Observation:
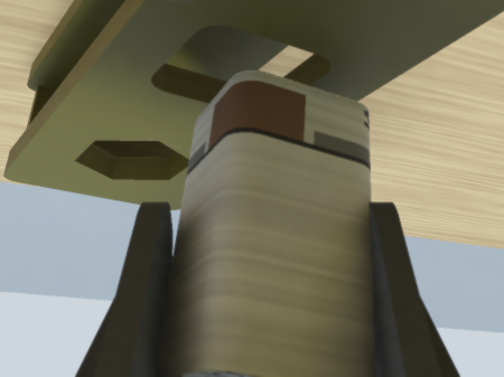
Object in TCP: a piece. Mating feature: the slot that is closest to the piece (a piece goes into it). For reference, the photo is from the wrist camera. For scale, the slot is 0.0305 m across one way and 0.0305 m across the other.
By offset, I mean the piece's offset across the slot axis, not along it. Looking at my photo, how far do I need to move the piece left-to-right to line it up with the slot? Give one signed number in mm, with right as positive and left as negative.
-8.5 mm

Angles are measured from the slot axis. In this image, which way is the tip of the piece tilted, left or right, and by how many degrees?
Right, 5 degrees

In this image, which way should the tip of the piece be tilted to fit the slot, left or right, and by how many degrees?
Left, 5 degrees

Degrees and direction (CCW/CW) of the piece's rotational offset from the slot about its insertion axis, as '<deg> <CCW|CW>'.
7 CCW

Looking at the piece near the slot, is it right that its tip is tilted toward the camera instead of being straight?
No

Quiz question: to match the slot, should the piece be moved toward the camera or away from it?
Toward it

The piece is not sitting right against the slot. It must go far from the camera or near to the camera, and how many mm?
Near to the camera, by 5.5 mm.

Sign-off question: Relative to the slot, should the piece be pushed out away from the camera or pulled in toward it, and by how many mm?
In toward the camera, 5.5 mm

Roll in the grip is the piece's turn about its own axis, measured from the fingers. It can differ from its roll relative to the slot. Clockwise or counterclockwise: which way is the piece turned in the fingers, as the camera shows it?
clockwise

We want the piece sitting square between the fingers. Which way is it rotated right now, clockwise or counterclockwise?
Right now it's rotated clockwise, by 25°.

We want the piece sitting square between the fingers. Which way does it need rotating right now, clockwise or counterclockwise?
It needs rotating counterclockwise, by 25°.
